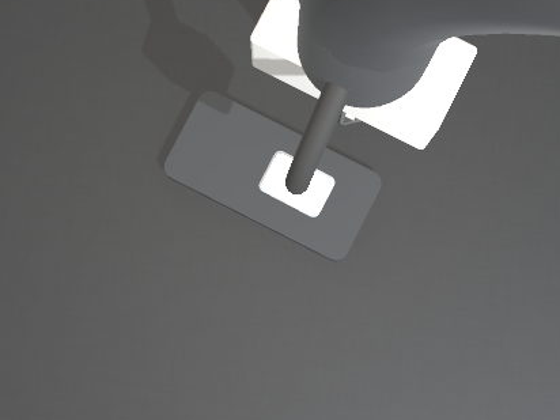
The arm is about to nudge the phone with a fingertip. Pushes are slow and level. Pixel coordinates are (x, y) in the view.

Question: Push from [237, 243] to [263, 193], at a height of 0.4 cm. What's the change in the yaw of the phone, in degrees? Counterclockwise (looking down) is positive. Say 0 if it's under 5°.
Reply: 0

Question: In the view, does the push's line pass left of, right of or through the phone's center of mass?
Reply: Through it

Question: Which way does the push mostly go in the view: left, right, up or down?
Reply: up
